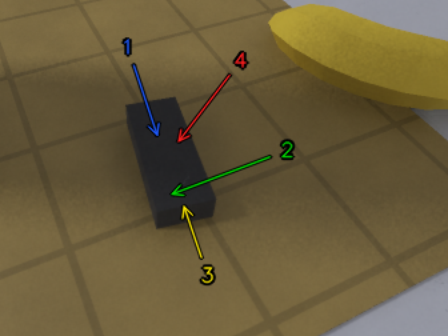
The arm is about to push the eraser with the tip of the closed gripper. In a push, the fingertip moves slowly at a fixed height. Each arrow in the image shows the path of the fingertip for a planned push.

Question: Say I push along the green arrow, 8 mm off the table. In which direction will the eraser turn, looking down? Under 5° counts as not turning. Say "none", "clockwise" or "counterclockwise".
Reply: clockwise
